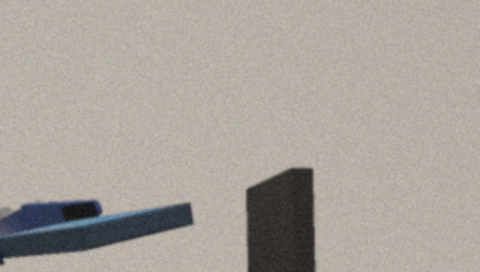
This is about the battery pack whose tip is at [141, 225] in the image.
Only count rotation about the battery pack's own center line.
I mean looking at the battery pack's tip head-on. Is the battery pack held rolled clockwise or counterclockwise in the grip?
clockwise

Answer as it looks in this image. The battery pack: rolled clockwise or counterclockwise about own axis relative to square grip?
clockwise

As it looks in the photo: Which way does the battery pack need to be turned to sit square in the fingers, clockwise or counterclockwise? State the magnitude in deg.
counterclockwise, 11.8°
